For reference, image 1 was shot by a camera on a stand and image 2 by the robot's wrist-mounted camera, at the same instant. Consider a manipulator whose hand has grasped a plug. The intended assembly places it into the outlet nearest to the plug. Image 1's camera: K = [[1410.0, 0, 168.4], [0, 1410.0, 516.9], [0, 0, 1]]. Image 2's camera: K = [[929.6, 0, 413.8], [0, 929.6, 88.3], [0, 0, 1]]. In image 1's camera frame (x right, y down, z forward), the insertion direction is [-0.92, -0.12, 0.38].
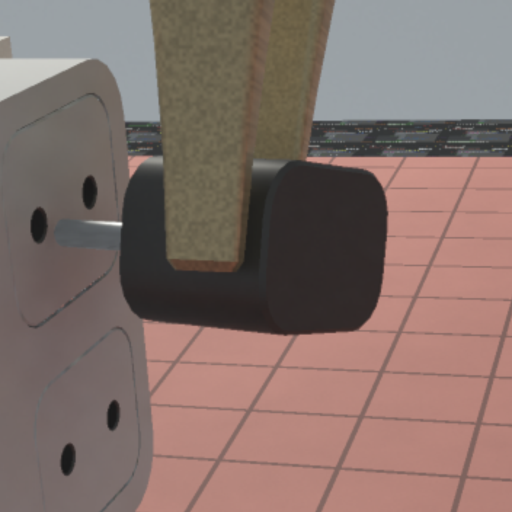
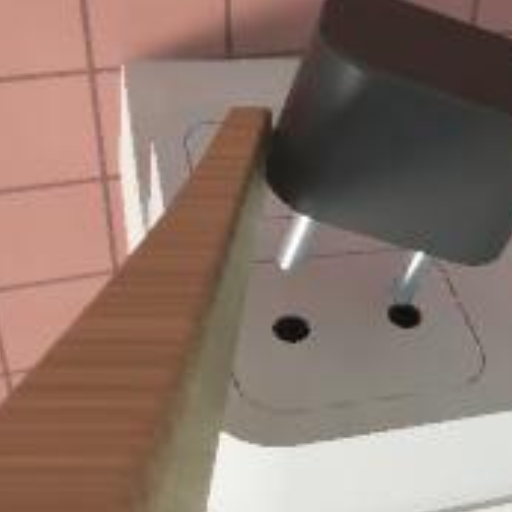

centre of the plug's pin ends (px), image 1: x=96, y=234
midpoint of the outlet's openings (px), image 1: x=65, y=208
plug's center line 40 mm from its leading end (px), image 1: x=304, y=248
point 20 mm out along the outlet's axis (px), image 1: x=175, y=213
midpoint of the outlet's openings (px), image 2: x=349, y=321
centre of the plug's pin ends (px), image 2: x=344, y=279
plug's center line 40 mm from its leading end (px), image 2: x=439, y=79
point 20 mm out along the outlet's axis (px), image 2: x=367, y=226
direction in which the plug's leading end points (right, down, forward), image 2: [-0.37, 0.80, 0.47]
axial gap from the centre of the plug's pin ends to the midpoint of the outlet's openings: 5 mm
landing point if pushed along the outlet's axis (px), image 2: x=340, y=302
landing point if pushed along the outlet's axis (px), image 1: x=68, y=232

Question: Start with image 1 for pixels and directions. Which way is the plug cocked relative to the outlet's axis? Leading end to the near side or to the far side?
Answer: far side

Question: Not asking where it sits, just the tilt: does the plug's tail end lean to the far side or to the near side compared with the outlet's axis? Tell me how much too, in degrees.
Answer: near side, 12°

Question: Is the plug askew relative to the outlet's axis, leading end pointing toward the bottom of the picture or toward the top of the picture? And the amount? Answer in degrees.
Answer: up, 1°

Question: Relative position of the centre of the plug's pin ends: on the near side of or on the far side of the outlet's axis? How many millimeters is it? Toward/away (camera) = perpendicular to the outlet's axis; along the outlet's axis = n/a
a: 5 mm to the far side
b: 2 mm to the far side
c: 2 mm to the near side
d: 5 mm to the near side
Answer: b

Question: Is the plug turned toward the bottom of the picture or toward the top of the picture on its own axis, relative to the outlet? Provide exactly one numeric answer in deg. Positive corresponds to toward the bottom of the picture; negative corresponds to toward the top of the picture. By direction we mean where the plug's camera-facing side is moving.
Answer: -18

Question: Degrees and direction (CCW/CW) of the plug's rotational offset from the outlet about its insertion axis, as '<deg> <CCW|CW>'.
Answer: 18 CW
